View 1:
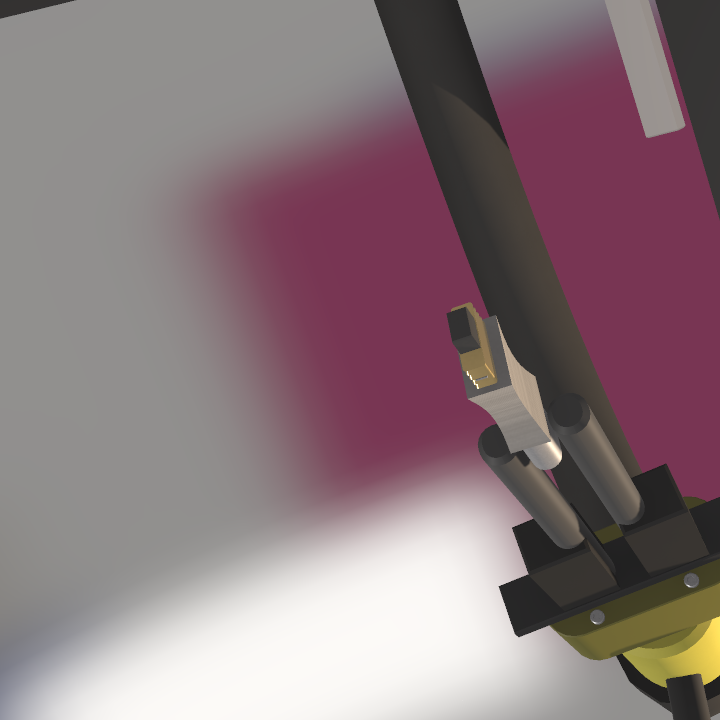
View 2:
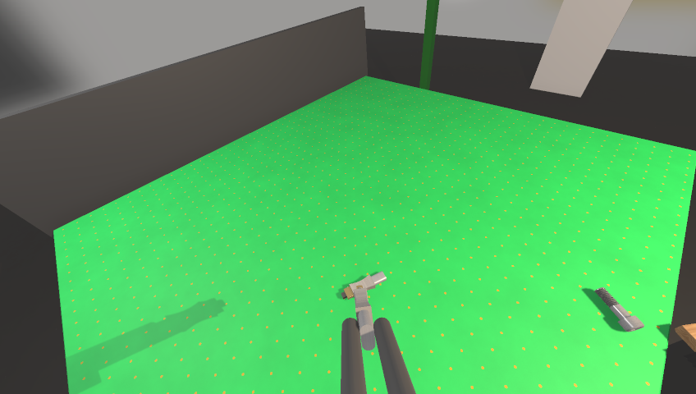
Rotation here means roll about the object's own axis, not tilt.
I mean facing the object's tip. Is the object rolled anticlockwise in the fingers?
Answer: no

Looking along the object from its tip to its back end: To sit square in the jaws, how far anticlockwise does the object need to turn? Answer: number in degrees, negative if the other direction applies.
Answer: 7

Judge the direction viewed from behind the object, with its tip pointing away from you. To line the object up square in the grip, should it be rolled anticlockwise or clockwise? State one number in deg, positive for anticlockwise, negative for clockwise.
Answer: -7
